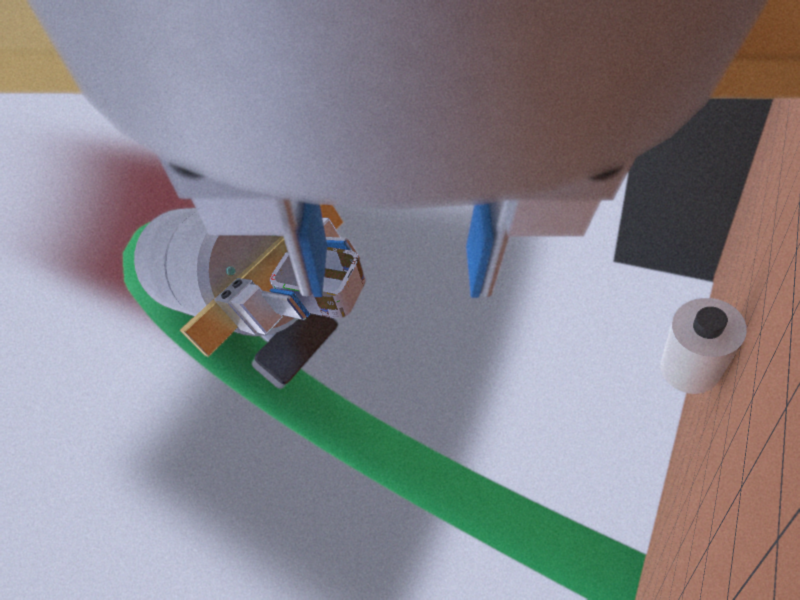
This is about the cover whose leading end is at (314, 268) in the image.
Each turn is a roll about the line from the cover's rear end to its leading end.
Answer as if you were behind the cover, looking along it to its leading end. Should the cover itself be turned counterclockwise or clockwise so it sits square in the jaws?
counterclockwise
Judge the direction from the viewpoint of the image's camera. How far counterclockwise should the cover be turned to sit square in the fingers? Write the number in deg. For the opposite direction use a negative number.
-15
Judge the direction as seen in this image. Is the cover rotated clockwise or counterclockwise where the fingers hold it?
counterclockwise
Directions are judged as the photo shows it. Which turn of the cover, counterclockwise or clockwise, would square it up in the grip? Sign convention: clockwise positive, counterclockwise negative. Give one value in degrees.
15
